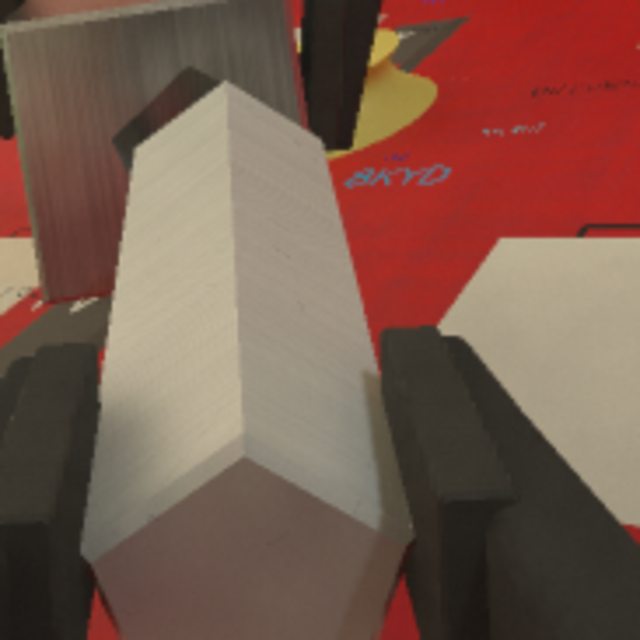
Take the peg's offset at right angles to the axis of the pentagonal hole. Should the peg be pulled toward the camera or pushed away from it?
pushed
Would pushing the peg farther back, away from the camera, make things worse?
No
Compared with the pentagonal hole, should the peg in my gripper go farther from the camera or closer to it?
It should go farther from the camera.
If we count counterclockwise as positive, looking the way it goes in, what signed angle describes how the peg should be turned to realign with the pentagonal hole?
6°
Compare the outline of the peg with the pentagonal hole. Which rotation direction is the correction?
Counterclockwise
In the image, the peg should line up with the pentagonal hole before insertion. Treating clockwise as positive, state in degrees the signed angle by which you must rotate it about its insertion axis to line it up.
-6°
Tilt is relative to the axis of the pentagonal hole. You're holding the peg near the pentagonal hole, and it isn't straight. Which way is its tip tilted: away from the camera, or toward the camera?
toward
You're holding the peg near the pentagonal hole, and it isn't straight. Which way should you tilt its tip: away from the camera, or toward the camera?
away
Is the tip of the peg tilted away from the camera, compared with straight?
No
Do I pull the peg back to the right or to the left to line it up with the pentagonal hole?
left
